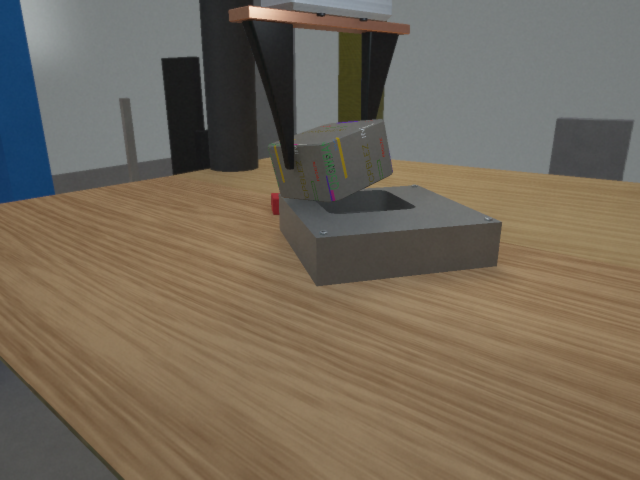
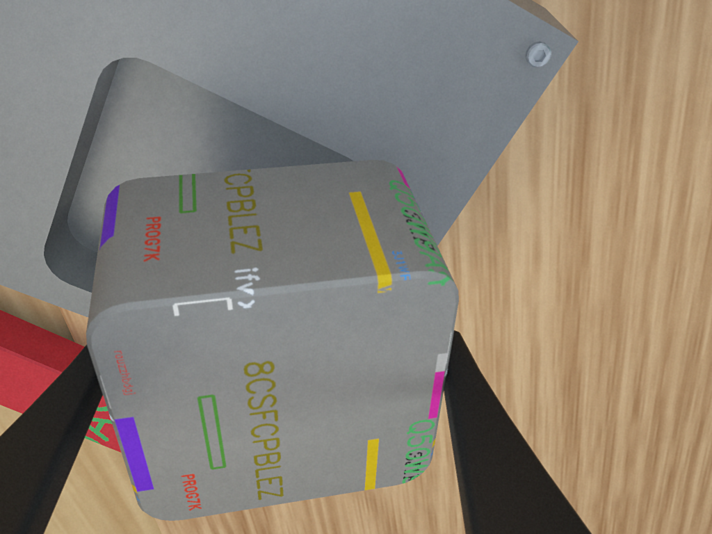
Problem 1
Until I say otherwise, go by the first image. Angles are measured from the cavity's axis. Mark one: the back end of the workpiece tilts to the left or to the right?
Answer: left

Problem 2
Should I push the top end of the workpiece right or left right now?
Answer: Right

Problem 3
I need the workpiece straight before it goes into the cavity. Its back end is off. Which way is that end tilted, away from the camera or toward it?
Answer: Toward the camera.

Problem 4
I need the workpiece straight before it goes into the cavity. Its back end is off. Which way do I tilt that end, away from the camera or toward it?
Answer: Away from the camera.

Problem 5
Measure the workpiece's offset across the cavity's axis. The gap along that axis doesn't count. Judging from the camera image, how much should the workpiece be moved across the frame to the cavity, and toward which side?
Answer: 16.1 mm toward the right

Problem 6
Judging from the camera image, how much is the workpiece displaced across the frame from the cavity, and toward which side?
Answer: 16.1 mm toward the left

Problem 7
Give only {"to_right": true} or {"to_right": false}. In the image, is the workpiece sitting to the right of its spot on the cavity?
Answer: {"to_right": false}

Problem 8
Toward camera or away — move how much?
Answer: 5.8 mm away from the camera.

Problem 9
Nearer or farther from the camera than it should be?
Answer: nearer

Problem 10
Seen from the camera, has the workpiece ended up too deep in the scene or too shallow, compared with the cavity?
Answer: Too shallow
